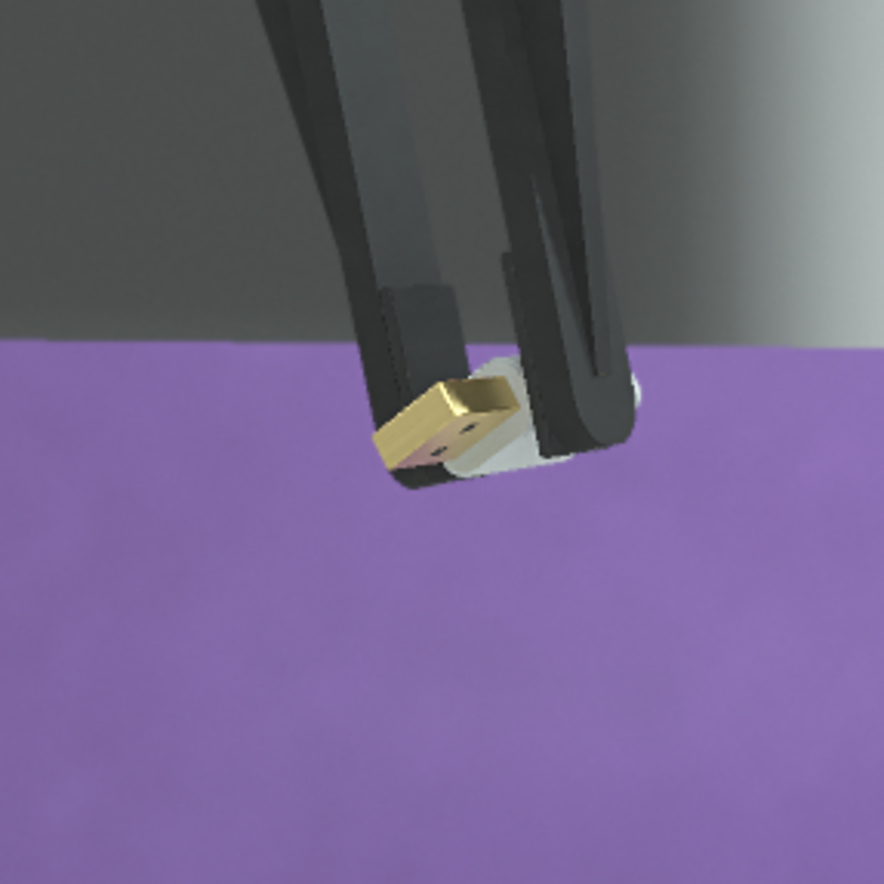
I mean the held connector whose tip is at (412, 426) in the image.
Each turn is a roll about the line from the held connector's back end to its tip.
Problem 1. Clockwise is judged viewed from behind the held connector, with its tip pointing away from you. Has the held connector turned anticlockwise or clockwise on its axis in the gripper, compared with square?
clockwise
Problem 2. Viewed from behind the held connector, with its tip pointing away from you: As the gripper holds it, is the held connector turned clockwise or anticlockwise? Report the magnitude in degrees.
clockwise, 20°
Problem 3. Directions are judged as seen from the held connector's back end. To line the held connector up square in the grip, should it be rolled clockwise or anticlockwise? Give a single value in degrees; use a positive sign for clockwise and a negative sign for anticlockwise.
-20
